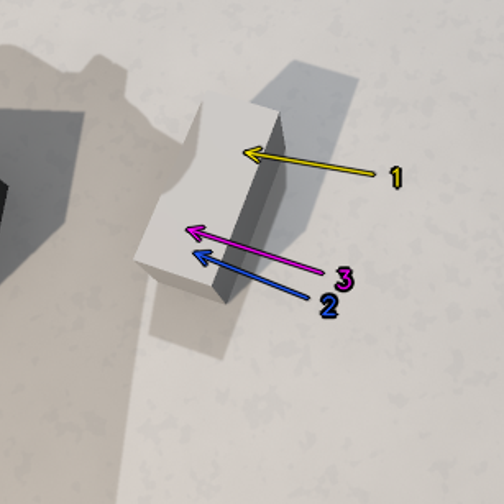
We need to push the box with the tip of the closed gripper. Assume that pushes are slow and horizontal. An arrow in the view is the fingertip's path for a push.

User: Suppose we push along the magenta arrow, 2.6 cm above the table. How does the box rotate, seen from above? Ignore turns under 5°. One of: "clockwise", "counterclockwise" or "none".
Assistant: clockwise
